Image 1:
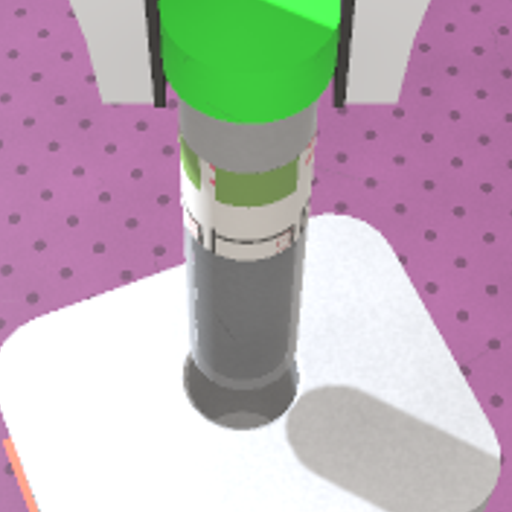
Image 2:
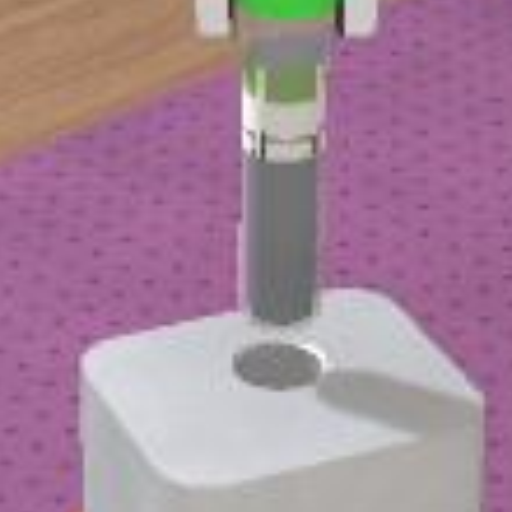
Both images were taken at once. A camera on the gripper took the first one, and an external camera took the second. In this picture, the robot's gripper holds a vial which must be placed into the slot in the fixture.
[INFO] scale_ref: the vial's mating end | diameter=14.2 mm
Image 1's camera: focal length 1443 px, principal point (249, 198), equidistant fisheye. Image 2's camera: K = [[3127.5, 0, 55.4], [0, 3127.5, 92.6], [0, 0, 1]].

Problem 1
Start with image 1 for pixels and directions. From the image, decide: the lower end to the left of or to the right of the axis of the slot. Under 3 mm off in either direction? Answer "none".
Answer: none
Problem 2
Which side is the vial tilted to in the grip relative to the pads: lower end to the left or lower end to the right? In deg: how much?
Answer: 0.7° left
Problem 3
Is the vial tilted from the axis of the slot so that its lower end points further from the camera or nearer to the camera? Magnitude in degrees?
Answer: 1.1° nearer
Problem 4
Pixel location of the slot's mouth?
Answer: (243, 375)
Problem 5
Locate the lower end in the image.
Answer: (243, 345)
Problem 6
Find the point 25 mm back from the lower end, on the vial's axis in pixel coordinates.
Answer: (245, 246)
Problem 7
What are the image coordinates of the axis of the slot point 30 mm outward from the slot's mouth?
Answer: (243, 269)
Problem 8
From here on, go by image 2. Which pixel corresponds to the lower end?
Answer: (280, 313)
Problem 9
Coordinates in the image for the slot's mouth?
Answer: (279, 364)
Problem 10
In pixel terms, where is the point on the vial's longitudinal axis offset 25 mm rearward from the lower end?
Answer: (282, 187)
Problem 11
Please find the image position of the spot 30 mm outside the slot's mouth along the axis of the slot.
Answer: (281, 216)
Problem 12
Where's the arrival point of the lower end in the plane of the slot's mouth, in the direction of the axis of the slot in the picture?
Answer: (279, 366)
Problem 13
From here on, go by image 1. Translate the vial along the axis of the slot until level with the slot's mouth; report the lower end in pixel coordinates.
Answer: (243, 380)
